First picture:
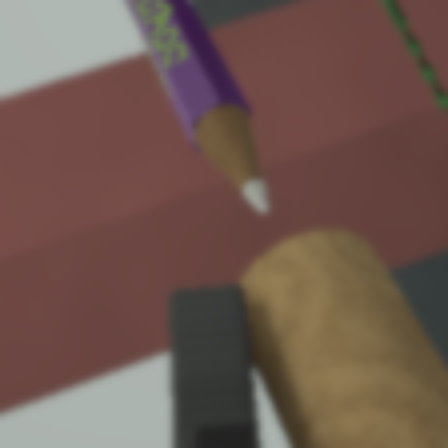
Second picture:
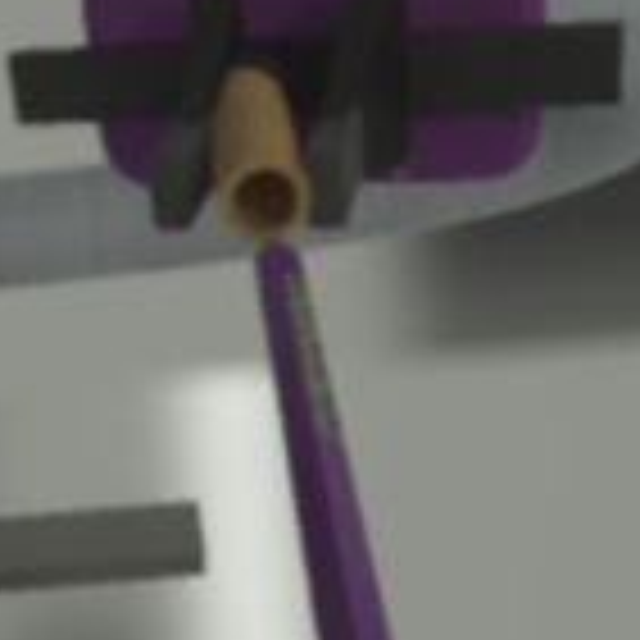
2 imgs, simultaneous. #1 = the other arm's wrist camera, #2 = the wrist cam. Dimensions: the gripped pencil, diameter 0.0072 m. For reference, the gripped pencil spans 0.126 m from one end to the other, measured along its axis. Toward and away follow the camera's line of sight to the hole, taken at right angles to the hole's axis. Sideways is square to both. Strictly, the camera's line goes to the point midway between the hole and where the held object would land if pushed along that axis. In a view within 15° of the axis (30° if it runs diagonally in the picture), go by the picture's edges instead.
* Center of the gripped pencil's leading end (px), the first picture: (264, 209)
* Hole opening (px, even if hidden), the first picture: (306, 288)
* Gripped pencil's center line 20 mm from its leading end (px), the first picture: (202, 89)
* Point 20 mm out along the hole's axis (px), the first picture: (233, 149)
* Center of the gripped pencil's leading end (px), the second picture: (270, 230)
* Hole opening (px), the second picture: (264, 202)
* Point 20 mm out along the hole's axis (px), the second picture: (275, 256)
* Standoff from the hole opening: 1.06 cm
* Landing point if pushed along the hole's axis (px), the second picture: (264, 202)
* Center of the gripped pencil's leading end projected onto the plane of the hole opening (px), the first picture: (306, 288)
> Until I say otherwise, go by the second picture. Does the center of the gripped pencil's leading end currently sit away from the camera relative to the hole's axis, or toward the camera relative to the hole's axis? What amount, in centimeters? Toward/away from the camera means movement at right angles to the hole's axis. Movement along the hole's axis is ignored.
0.00 cm
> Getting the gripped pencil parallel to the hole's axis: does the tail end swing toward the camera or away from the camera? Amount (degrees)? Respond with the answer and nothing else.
0°
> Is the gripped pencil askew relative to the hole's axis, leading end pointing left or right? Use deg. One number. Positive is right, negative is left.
0
